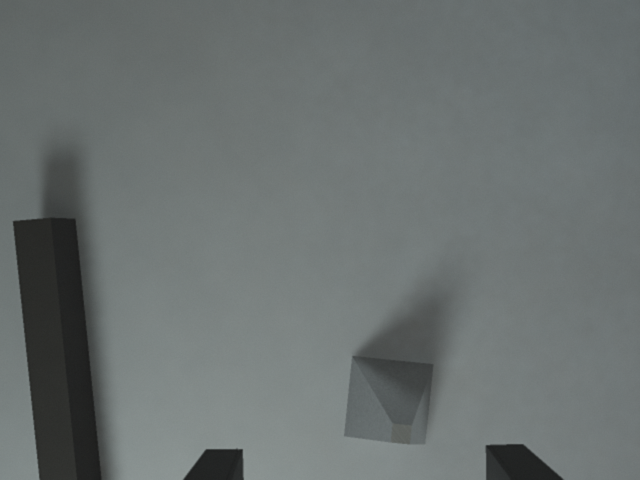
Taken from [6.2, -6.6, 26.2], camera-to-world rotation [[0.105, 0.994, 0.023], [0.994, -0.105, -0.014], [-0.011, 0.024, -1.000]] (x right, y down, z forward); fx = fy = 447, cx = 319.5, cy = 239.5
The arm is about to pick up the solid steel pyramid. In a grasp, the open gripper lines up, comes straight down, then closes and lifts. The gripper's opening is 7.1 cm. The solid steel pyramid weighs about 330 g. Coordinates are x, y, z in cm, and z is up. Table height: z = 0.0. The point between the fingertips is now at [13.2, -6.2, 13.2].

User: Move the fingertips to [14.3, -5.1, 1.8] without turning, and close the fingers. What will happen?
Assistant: A finger catches its edge, and pushes it aside.

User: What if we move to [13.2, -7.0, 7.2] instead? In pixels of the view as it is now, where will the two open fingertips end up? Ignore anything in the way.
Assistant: [249, 394] and [415, 391]

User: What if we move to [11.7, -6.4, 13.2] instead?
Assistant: [231, 419] and [474, 415]

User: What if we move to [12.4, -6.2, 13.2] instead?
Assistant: [240, 440] and [482, 436]

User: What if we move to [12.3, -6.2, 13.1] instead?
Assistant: [240, 434] and [481, 430]

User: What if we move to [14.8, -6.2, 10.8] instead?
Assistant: [261, 475] and [465, 472]

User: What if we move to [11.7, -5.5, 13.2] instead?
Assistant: [261, 413] and [504, 409]
